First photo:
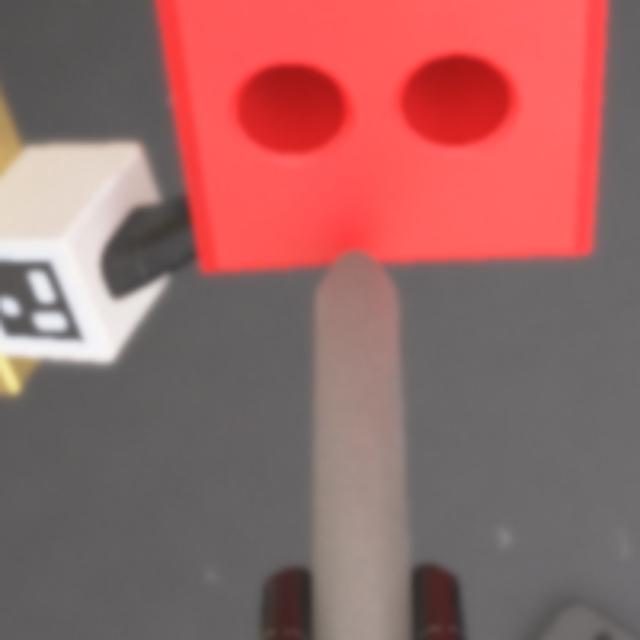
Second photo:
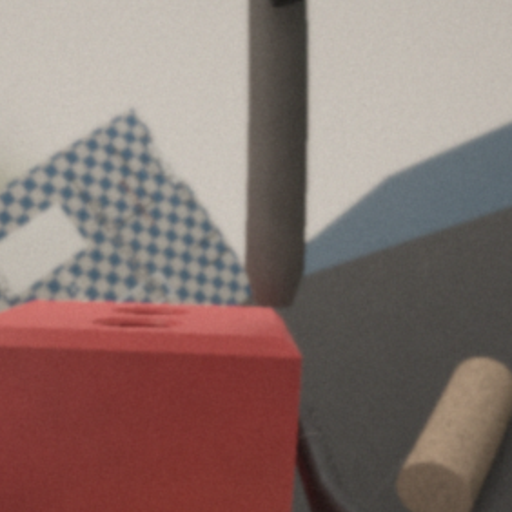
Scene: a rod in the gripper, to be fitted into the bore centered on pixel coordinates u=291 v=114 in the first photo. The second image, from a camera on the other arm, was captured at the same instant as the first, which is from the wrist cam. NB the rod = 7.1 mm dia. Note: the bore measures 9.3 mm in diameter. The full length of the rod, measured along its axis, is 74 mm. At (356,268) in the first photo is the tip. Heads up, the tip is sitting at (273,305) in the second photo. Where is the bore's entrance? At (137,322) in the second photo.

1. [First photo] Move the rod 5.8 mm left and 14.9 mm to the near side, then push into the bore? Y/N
Yes. It's already straight, so go ahead.

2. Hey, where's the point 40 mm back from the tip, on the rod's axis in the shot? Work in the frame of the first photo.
(362,633)

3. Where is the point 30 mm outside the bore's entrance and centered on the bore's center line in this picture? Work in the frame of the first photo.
(279,354)

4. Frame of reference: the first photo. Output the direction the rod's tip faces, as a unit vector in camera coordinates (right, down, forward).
[-0.02, -0.77, 0.64]

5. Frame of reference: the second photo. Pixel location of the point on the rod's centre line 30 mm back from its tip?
(278,52)

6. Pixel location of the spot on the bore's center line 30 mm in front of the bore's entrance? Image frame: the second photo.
(141,58)

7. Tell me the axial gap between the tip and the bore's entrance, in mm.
2.1 mm

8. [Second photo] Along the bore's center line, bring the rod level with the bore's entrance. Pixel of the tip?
(272,323)

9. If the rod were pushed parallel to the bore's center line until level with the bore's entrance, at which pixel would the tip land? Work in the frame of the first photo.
(355,254)

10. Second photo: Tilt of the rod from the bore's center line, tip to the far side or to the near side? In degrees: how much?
0.0°
